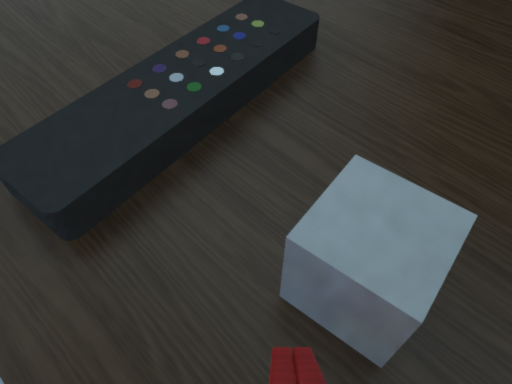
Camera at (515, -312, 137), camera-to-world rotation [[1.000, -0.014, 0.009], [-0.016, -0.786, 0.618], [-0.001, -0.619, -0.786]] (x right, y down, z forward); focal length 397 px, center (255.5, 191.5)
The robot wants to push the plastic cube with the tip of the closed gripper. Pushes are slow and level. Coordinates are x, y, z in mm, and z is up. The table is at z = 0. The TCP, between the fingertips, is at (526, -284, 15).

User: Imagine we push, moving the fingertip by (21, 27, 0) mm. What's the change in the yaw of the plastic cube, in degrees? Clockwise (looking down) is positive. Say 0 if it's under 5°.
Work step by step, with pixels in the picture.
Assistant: The push goes from (291, 375) to (350, 287).
In the picture, it goes mostly up.
The center of mass is at (368, 259). Projected to the push's height, it's at (365, 267).
The push's line passes through the center of mass.
Pushing up, through the center of mass, slides it with almost no turn.
Answer: 0

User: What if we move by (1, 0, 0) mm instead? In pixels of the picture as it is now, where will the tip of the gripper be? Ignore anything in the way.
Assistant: (295, 375)

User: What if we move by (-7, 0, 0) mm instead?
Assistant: (266, 375)
